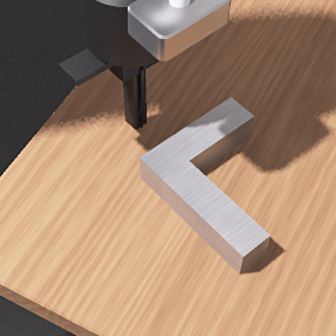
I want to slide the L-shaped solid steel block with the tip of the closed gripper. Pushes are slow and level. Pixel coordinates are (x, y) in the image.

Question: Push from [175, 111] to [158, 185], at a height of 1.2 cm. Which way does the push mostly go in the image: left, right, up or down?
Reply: down

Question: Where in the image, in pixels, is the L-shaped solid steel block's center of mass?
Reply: [204, 178]

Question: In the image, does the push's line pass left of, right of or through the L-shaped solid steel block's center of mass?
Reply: Left of it

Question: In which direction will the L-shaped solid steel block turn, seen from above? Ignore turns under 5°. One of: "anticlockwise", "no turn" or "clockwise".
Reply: anticlockwise
